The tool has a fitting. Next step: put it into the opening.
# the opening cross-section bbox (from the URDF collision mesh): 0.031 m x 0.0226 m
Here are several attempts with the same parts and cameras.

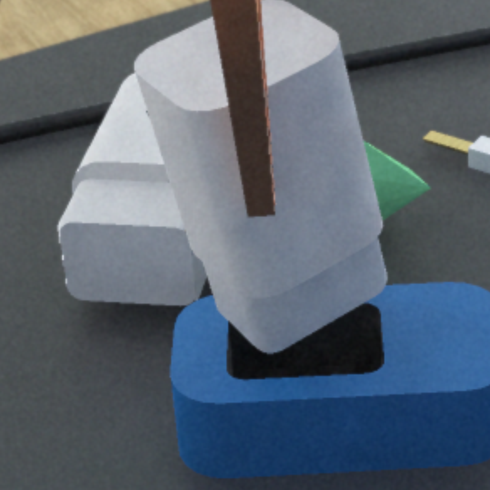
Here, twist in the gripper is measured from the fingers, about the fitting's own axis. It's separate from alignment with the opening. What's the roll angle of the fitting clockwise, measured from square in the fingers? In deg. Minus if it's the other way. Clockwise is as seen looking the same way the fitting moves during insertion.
-30

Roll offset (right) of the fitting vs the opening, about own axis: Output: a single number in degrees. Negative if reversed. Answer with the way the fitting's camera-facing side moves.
30

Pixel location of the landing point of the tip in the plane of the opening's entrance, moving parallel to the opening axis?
[305, 326]

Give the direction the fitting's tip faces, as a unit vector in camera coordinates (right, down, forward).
[0.19, 0.84, 0.50]

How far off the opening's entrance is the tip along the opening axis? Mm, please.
7 mm

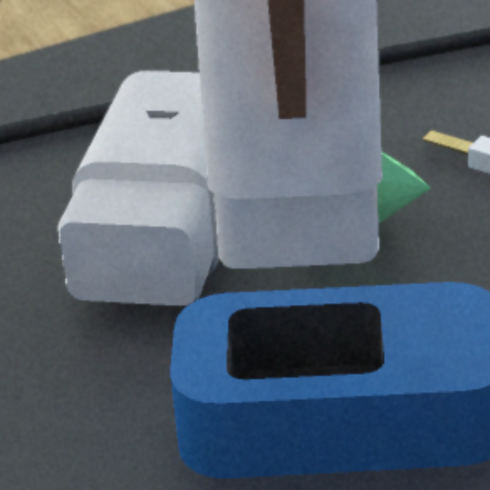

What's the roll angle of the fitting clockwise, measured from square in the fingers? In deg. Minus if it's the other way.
1

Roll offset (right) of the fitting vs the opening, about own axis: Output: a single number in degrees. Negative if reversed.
0

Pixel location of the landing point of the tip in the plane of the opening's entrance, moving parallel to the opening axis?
[304, 332]

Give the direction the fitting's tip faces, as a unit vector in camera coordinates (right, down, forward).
[0.03, 0.95, 0.31]

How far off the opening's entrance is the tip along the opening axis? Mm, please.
22 mm

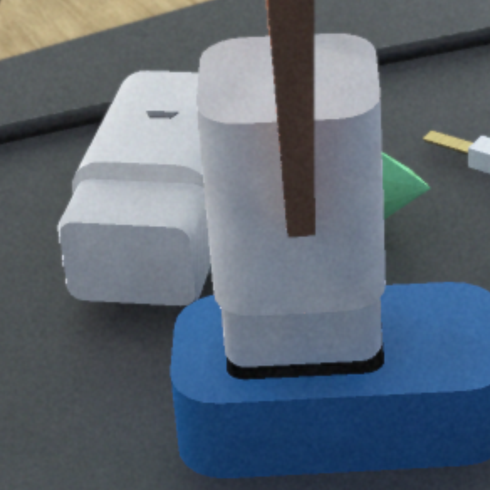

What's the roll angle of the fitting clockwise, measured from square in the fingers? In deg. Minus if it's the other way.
3

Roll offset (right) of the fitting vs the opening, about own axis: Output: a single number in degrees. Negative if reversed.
0

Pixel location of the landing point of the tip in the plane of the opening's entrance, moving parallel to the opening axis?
[304, 340]

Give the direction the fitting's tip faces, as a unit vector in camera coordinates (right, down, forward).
[0.02, 0.87, 0.49]

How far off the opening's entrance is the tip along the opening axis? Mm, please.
3 mm

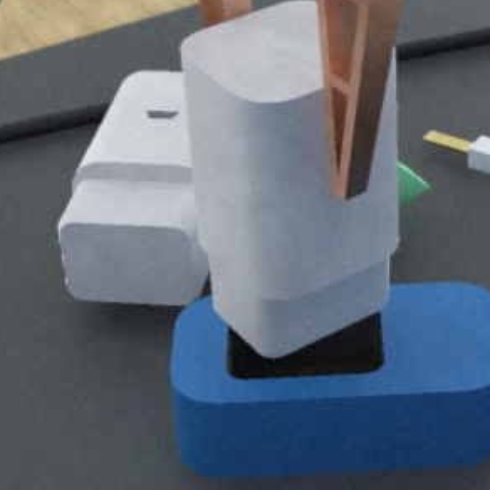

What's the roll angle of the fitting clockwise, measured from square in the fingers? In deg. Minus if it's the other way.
0

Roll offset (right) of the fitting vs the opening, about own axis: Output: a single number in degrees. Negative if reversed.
33

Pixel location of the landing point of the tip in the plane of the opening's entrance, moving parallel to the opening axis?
[303, 339]

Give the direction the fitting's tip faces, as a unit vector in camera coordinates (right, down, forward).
[0.02, 0.87, 0.49]

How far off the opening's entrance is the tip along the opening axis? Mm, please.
8 mm

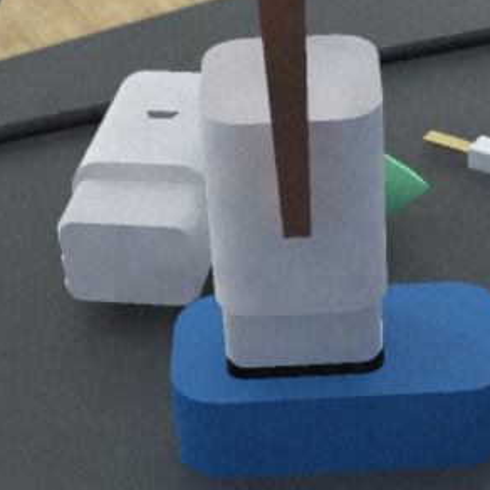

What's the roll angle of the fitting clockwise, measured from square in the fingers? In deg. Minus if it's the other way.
0

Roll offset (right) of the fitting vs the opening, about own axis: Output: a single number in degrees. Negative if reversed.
0

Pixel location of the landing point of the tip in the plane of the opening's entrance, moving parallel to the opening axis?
[305, 339]

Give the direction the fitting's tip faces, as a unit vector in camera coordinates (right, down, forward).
[0.02, 0.87, 0.49]

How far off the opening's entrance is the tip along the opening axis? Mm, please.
2 mm

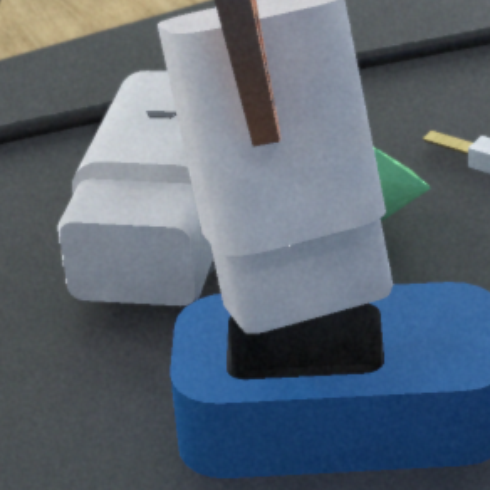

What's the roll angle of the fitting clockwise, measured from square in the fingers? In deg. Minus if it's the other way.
-16

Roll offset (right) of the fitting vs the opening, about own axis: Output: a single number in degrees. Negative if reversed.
16

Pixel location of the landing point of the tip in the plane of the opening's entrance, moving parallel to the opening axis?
[311, 353]

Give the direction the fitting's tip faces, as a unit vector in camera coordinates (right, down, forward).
[0.19, 0.97, 0.17]

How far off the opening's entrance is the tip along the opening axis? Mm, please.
13 mm

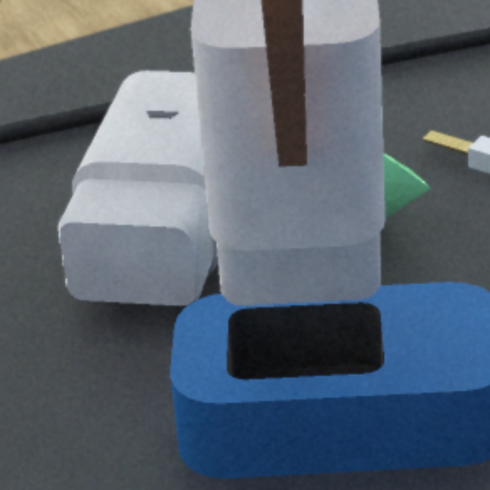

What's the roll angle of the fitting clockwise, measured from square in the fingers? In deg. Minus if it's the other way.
0

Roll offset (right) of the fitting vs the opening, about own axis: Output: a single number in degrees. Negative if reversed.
0

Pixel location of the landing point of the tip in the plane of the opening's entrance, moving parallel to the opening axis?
[305, 339]

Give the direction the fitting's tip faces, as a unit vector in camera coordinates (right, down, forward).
[0.02, 0.87, 0.49]

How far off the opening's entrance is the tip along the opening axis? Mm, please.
17 mm
